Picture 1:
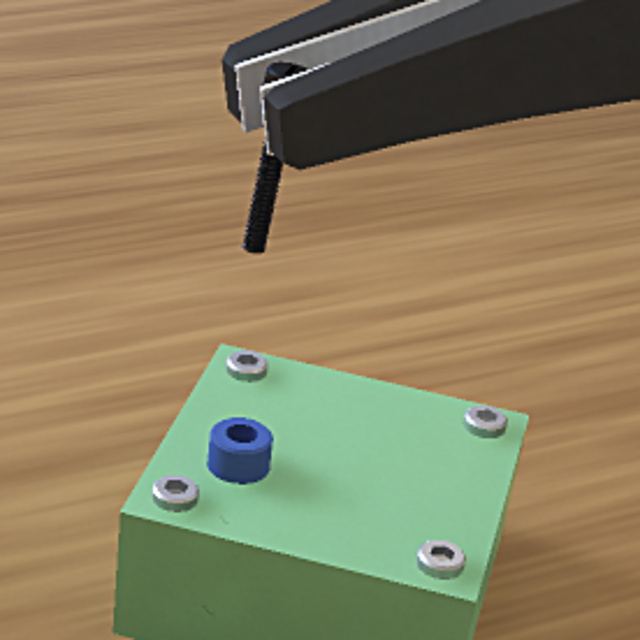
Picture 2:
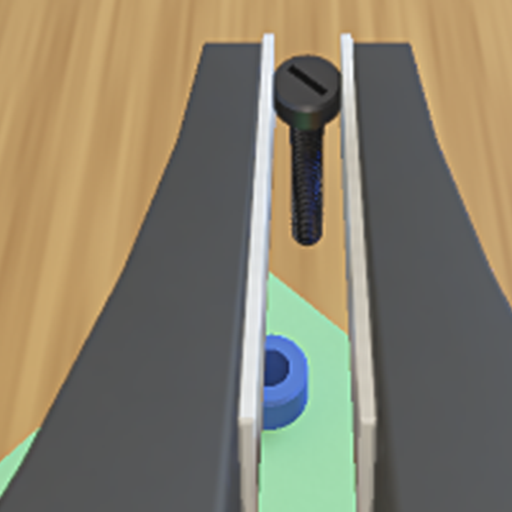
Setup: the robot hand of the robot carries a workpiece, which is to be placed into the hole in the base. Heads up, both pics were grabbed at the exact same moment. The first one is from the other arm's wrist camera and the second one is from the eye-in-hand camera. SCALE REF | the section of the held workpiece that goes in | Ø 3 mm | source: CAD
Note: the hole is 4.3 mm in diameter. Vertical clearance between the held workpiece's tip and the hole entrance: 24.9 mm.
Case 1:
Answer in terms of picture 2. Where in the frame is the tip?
[307, 233]

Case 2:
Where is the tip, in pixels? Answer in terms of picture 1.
[253, 249]

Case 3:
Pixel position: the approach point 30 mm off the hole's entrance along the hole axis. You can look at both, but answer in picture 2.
[262, 189]

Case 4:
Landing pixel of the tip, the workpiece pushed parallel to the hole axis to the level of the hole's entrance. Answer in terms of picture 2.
[307, 376]

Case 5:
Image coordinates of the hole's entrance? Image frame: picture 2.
[269, 367]

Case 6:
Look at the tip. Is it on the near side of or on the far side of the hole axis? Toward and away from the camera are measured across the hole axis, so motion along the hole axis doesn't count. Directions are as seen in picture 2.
Near side

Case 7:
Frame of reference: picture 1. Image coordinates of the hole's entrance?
[241, 433]

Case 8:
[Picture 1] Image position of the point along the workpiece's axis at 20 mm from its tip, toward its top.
[285, 96]

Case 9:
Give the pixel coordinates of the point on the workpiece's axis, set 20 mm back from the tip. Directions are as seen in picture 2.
[307, 104]

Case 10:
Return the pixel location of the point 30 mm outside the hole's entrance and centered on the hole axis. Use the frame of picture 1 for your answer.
[264, 228]

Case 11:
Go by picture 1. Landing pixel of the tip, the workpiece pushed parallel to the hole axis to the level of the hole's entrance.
[235, 415]

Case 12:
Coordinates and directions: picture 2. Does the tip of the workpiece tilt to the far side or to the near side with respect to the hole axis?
Far side

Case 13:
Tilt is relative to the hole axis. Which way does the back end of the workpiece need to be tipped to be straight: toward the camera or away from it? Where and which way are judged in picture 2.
The back end needs to be tipped away from the camera.

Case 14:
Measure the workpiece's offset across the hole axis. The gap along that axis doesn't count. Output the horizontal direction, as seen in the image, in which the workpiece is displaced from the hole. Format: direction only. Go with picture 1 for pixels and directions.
left
